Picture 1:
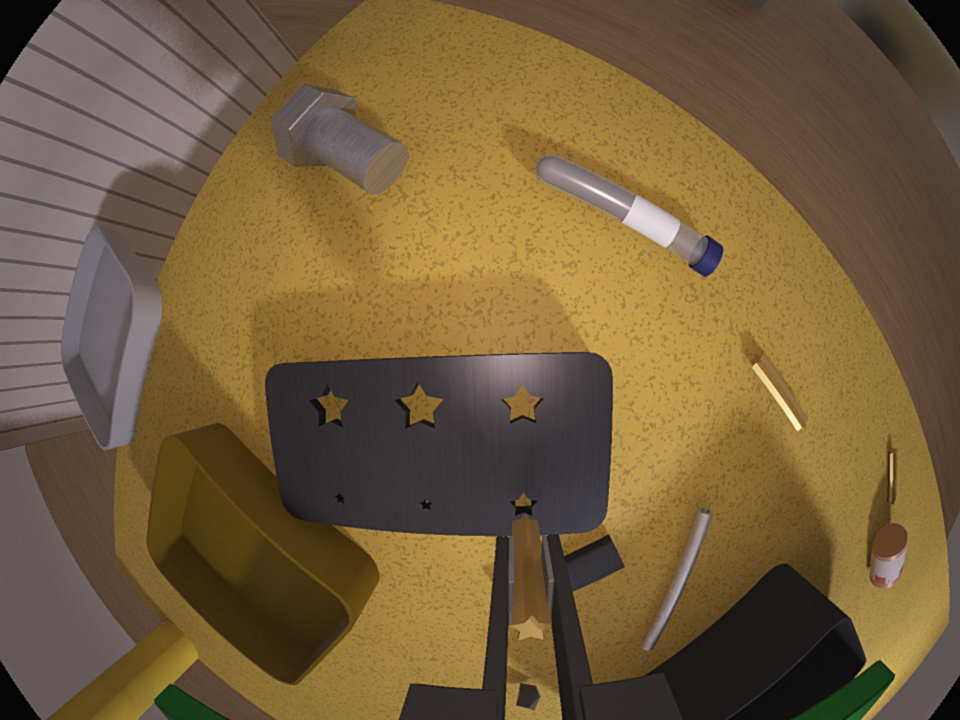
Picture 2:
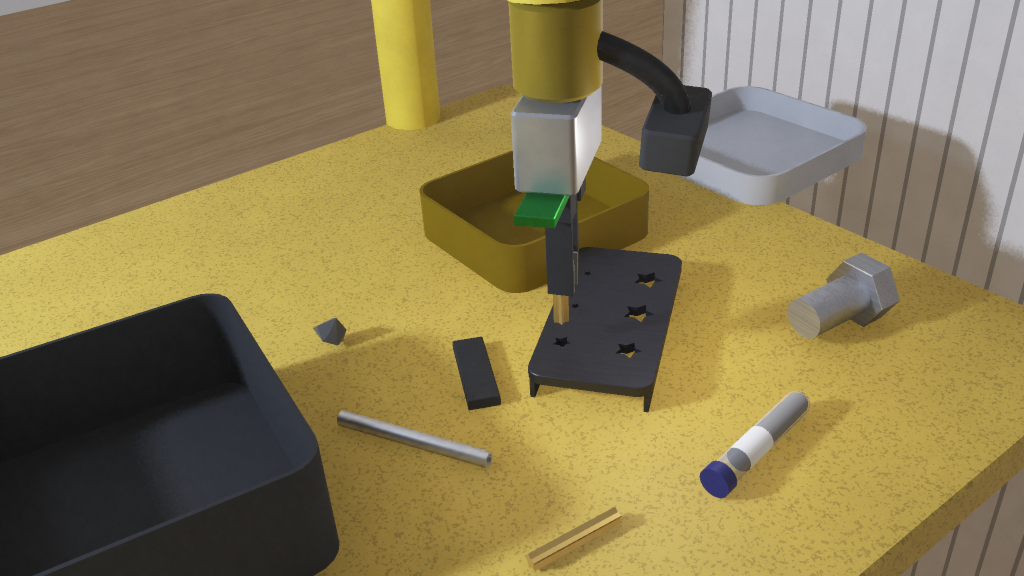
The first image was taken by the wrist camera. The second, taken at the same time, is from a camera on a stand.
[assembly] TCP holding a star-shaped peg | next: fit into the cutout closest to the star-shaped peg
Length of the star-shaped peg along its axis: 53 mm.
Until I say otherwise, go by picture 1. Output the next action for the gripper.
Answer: It's lined up and straight, so slide it straight in.
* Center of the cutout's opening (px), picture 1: [523, 505]
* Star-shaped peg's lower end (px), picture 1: [525, 524]
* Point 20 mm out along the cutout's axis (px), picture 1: [525, 529]
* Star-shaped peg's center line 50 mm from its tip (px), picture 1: [530, 619]
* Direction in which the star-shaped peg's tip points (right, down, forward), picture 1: [0.07, -0.07, 1.00]
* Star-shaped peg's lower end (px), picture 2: [561, 320]
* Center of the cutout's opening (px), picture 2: [561, 342]
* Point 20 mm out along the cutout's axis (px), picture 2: [560, 315]
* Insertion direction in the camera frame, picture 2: [0.05, 0.84, 0.55]
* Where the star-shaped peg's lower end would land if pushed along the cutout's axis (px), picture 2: [561, 342]
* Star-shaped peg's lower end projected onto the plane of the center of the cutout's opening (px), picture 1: [523, 505]
